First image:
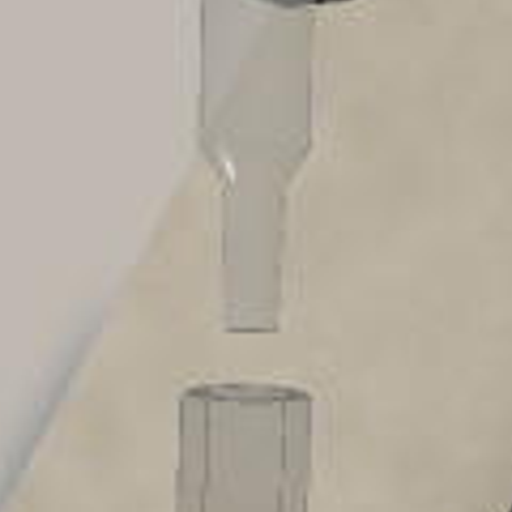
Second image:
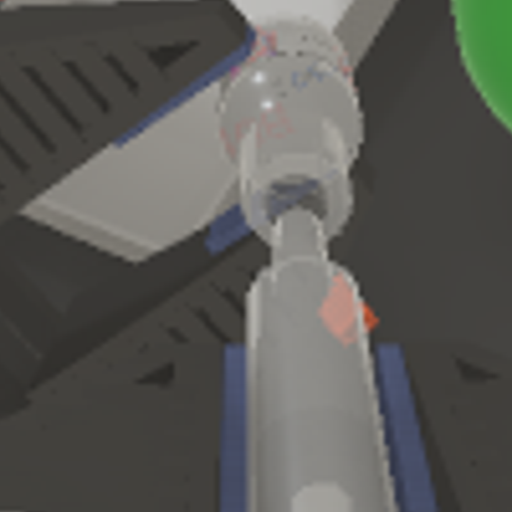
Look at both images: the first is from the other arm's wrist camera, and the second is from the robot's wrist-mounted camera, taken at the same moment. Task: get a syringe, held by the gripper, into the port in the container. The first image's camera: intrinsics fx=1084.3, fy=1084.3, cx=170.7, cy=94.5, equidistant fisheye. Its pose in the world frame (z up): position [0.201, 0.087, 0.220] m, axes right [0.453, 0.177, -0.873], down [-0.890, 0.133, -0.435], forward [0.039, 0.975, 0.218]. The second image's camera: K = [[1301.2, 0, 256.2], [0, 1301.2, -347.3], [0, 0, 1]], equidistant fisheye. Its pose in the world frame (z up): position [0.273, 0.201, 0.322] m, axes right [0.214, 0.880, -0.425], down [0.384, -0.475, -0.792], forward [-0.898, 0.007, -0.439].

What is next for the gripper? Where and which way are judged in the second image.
It's lined up and straight, so slide it straight in.
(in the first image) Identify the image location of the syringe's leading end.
[250, 330]
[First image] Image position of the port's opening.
[246, 393]
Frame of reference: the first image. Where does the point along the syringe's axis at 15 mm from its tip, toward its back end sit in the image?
[254, 153]
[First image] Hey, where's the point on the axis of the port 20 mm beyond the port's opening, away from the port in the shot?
[253, 158]
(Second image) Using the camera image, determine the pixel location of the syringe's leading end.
[297, 228]
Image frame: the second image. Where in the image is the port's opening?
[297, 203]
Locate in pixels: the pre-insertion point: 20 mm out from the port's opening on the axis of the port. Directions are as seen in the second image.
[305, 295]
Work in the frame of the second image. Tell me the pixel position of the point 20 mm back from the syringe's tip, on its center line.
[306, 328]
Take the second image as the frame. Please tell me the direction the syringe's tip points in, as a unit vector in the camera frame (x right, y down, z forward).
[-0.01, 0.00, 1.00]
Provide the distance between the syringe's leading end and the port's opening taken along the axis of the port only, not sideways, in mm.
5 mm
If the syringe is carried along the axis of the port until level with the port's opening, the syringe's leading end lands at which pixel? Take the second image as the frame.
[295, 206]
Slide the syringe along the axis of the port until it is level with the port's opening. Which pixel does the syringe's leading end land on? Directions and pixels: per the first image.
[248, 393]
